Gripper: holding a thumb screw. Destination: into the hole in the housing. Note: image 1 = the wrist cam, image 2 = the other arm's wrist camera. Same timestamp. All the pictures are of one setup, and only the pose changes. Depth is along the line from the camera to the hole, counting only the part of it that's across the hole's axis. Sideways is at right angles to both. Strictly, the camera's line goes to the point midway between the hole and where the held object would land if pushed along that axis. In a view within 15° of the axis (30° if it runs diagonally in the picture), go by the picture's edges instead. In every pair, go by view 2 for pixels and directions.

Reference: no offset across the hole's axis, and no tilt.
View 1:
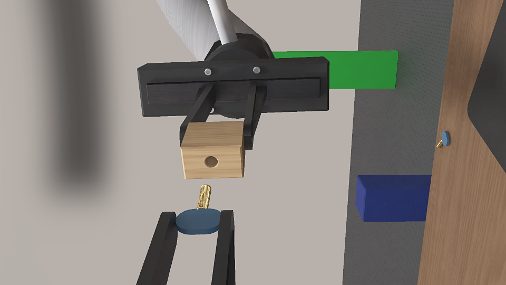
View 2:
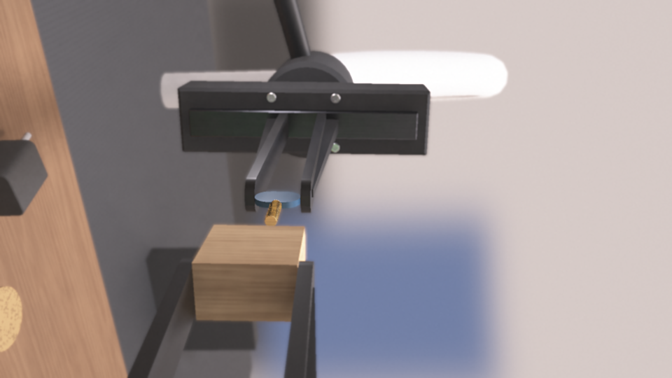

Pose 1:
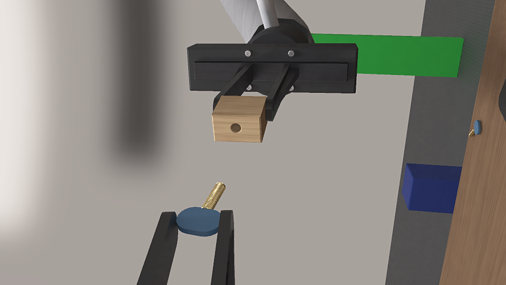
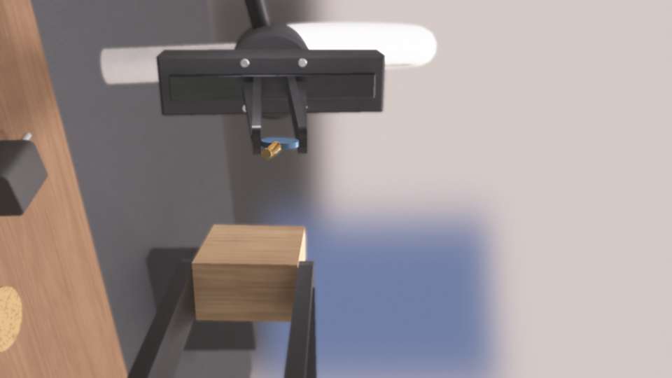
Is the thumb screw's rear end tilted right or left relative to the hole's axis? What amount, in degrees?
Right, 9°
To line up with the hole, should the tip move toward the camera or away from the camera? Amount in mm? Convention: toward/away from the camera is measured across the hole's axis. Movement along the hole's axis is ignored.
Away, 6.1 mm
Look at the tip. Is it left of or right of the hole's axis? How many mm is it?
Left, 9.9 mm
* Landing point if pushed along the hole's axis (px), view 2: [235, 215]
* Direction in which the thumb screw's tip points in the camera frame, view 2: [-0.17, 0.28, -0.95]
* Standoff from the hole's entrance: 62.5 mm

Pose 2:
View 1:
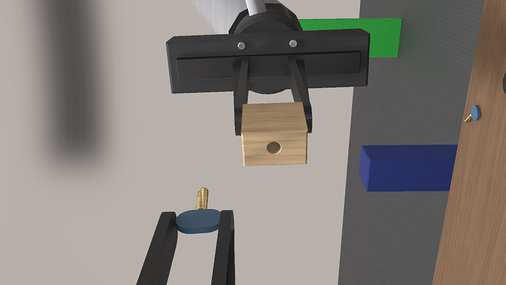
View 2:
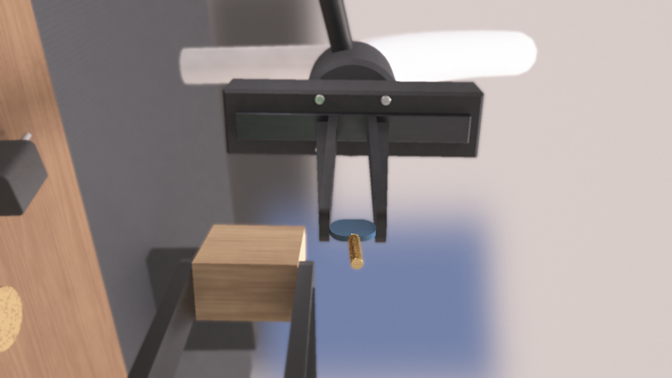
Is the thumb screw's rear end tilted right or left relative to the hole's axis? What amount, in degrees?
Left, 4°
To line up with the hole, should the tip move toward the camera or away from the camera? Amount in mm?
Toward, 6.9 mm
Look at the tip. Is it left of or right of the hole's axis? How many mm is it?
Right, 27.8 mm
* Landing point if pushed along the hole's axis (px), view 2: [357, 283]
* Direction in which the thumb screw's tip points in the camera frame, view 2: [0.04, 0.45, -0.89]
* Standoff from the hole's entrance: 12.0 mm

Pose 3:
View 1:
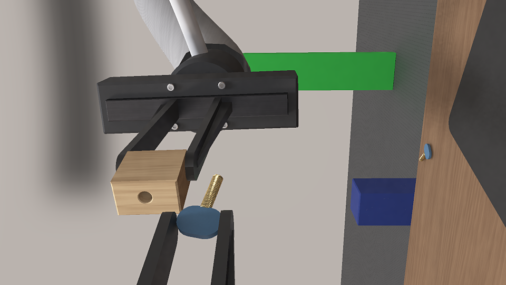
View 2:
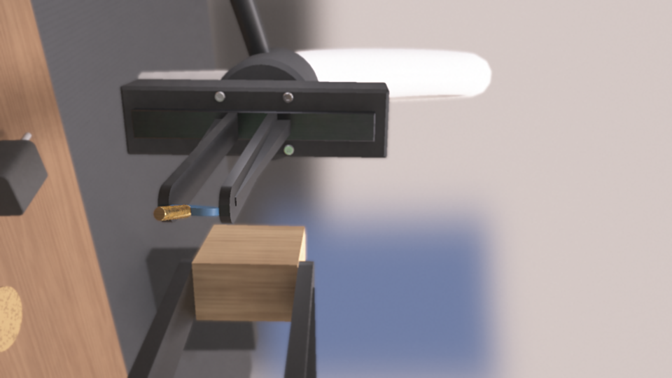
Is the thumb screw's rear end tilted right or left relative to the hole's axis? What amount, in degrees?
Right, 22°
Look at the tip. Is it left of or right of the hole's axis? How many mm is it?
Left, 28.8 mm
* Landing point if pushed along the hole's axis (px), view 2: [157, 216]
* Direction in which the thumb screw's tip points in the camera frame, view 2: [-0.27, 0.01, -0.96]
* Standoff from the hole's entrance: 1.7 mm

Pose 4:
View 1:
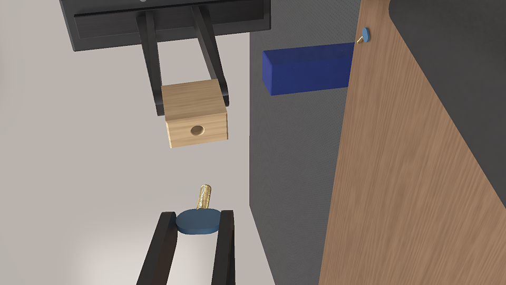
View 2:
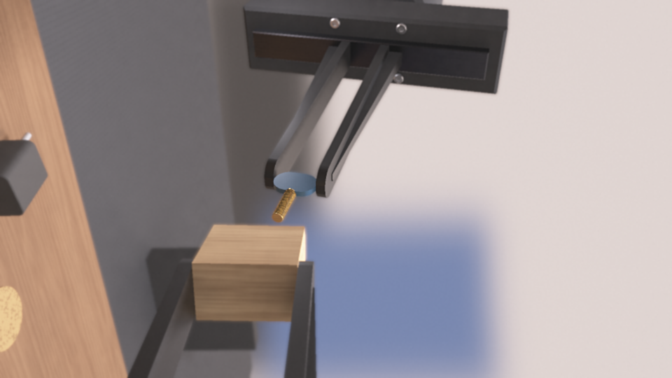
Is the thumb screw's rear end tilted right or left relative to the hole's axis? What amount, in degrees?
Right, 7°
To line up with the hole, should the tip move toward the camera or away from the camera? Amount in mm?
Toward, 2.3 mm
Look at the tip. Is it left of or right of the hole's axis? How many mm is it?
Right, 1.7 mm
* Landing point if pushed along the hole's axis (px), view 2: [265, 256]
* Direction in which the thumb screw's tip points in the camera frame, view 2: [-0.25, 0.57, -0.78]
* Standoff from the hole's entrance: 28.7 mm

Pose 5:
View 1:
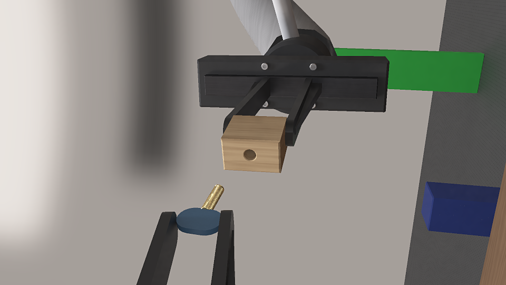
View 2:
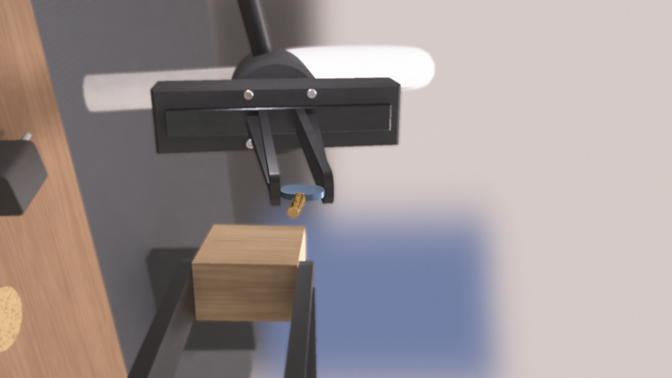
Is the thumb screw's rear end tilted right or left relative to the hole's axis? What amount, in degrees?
Right, 4°
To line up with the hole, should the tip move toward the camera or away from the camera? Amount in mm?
Away, 2.1 mm
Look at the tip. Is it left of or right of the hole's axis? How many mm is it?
Right, 5.9 mm
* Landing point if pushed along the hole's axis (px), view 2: [284, 247]
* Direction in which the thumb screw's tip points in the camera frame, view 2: [-0.10, 0.32, -0.94]
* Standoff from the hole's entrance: 26.1 mm
